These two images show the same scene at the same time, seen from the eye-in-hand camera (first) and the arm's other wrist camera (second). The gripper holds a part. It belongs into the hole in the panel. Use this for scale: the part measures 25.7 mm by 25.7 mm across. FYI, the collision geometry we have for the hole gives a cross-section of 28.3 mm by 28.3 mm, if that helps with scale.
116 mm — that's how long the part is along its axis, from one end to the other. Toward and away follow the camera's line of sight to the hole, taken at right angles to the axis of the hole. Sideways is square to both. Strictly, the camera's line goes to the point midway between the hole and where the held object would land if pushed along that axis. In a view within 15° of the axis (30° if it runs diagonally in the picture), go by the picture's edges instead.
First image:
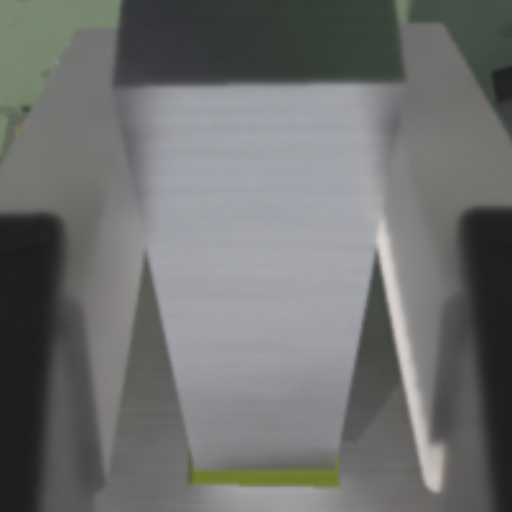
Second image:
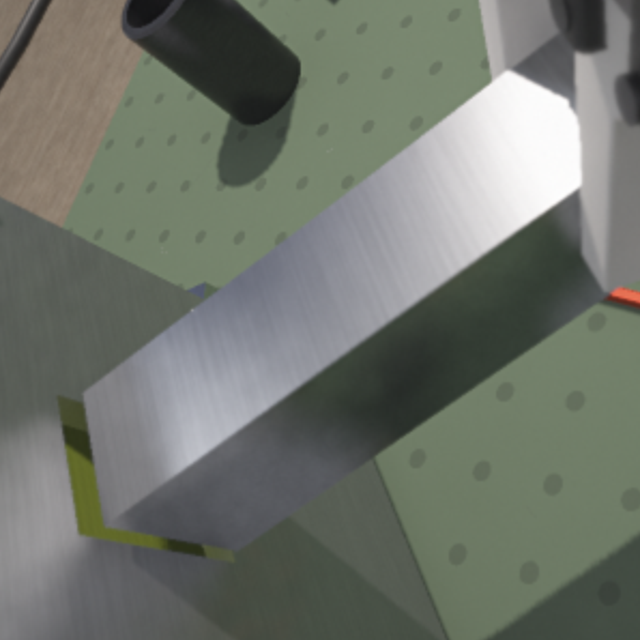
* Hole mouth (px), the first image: (264, 408)
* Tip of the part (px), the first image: (263, 400)
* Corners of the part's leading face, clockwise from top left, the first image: (198, 336), (326, 335), (334, 469), (194, 470)
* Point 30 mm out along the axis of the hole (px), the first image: (252, 354)
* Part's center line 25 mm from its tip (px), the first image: (262, 349)
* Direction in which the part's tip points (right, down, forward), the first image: [0.03, 0.62, 0.79]
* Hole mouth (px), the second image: (149, 481)
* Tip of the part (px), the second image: (163, 475)
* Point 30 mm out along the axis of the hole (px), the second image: (275, 374)
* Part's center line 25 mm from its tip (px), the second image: (274, 394)
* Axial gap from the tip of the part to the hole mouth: 2.2 mm
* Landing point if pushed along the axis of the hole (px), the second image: (154, 482)
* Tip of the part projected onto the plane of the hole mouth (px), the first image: (264, 403)

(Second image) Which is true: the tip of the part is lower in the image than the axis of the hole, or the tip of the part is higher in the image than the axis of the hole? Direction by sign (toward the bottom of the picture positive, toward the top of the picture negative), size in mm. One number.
0.7

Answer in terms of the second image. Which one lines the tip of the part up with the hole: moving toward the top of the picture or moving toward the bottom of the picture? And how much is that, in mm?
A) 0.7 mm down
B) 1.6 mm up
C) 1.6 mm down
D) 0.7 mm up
D

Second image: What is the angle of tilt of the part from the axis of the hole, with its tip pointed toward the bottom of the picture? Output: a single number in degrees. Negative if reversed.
-4

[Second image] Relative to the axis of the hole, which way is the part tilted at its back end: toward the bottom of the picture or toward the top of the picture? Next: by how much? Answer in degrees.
4 degrees down

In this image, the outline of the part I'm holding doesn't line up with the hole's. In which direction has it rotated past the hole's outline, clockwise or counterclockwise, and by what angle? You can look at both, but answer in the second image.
Counterclockwise, 2°.

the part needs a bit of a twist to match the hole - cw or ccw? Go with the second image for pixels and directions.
cw

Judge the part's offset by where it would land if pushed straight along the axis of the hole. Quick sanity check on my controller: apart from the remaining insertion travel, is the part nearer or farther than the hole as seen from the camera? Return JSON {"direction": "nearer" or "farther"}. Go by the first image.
{"direction": "farther"}

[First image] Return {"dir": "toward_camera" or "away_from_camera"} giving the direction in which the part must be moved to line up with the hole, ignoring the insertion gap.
{"dir": "toward_camera"}
